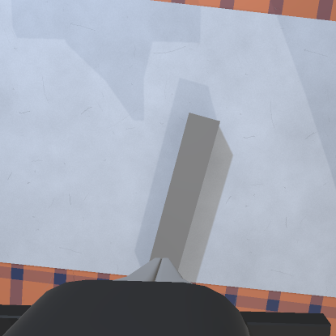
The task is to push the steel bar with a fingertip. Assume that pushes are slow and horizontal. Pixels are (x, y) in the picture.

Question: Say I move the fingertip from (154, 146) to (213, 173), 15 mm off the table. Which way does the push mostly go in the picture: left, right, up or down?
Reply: right

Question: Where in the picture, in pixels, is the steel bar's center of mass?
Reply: (179, 208)

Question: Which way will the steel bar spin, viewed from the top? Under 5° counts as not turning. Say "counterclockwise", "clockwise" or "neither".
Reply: clockwise
